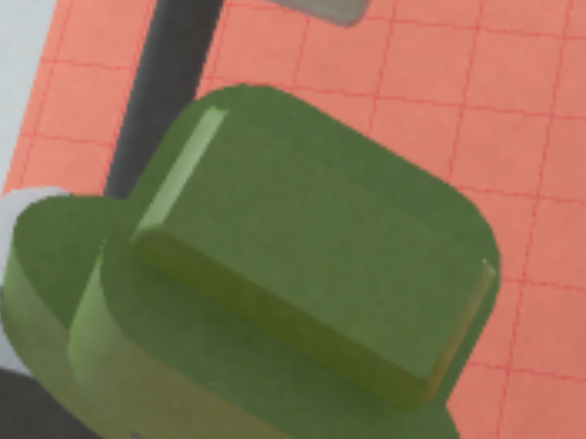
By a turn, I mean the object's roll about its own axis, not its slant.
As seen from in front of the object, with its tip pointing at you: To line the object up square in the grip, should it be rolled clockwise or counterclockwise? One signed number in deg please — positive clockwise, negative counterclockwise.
-16
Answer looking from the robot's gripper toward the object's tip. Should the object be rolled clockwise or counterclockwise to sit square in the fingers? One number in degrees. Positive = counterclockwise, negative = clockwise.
-16
